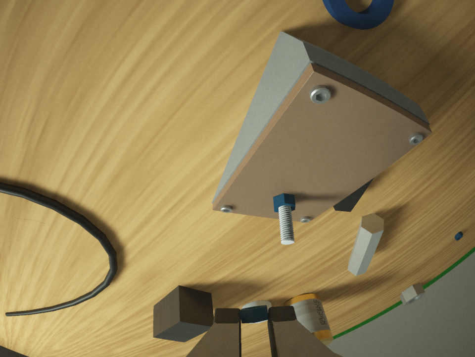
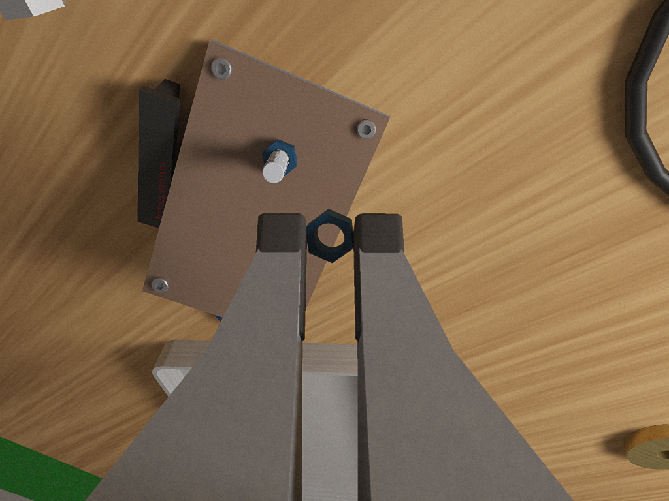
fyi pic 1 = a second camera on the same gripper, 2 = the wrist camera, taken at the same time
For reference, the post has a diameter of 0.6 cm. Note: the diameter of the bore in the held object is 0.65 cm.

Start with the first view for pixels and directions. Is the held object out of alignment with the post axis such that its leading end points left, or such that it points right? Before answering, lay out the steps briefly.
Leading end at [253, 307]
10 mm back along its center line: [257, 333]
If it were straight, that would be at [254, 333]
The difference has a component of 3.1 px right
At about 2.75 px/mm, that's 3.1 / 2.75 = 1.1 mm
Its rear end leans asin(1.1 / 10) = 6° that way, so its leading end points left
Answer: left
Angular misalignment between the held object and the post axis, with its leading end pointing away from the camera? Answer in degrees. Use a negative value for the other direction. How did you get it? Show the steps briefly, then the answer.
If it were straight, the held object would be seen about 87° from end-on
It's seen about 95° from end-on
Its rear end leans 95 - 87 = 8° away from the camera, so its leading end points toward the camera
Answer: -8
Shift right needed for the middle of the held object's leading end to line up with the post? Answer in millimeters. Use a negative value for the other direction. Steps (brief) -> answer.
Leading end at [253, 307], post at [287, 242]
Gap along the axis ≈ 27.0 mm
Pushed straight on, it lands at [251, 239]
Its miss has a component of 36.5 px left
Scale that way ≈ 2.44 px/mm
Offset = 36.5 / 2.44 = 15.0 mm
Answer: 15.0
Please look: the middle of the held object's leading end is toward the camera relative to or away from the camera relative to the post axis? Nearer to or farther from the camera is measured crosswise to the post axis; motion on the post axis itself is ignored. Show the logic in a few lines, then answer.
The first view: leading end at [253, 307], post at [287, 242]
The second view: leading end at [331, 232], post at [273, 172]
Let g be the gap along the axis, d the offset away from the first view's camera, and s the offset to the right in the first view
s ≈ -15.0 mm
In the first view it looks 23.2 mm out along the axis: 0.96 g + 0.28 d + 0.02 s = 23.2
In the second view it looks 6.1 mm out along the axis: 0.27 g - 0.8 d + 0.54 s = 6.1
Solving: g = 27.0 mm, d = -8.6 mm
Answer: toward
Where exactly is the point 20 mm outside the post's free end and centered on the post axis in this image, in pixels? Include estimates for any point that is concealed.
[291, 289]
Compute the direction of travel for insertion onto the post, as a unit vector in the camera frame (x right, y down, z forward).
[-0.02, -0.86, 0.52]
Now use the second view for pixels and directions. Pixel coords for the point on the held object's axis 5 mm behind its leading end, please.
[328, 238]
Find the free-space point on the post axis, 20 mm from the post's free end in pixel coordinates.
[262, 194]
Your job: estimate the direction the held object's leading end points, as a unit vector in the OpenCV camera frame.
[0.12, -0.28, 0.95]
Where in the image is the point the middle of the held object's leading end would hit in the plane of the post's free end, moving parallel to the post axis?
[331, 197]
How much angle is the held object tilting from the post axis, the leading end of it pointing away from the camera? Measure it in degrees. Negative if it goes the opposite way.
6
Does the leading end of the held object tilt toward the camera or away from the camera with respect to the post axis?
away
